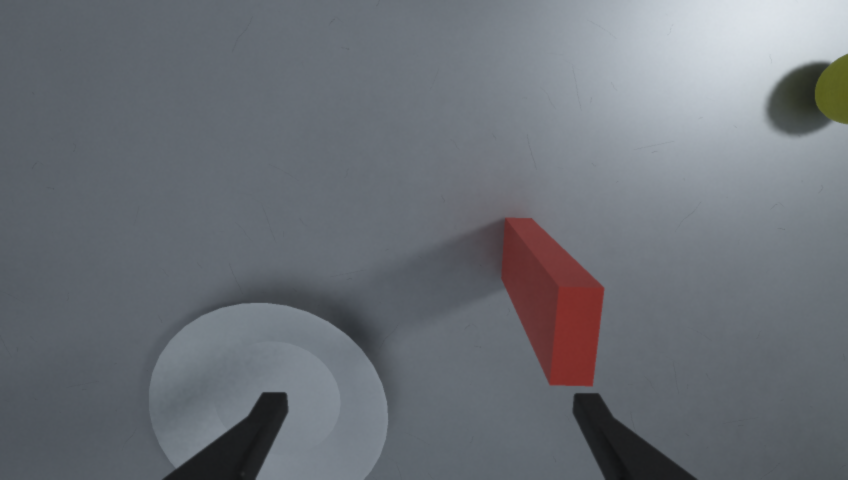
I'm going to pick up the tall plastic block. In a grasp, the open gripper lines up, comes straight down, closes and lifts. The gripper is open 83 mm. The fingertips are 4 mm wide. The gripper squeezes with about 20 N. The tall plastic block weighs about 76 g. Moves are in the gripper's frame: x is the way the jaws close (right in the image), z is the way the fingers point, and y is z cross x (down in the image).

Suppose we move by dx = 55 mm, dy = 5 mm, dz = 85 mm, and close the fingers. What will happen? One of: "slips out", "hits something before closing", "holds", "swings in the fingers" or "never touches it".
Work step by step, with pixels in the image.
Open fingertips: (458, 308) and (637, 309)
Their height above the table: 84 mm
Way in: clear.
The fingers overlap it by 44 mm from their tips.
Width at the pads: 16 mm
Once gripped, the pads press on it head-on.
Weight: about 76 g
Center of mass: (538, 281), 6 mm horizontally from the middle of where it's gripped
The pads can hold that.
Answer: holds

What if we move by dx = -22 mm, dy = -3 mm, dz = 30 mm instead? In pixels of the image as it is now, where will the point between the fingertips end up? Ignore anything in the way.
(366, 346)

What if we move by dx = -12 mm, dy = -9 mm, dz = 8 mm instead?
(389, 362)

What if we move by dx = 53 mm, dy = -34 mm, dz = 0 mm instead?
(623, 293)

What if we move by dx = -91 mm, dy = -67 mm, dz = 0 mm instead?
(81, 172)
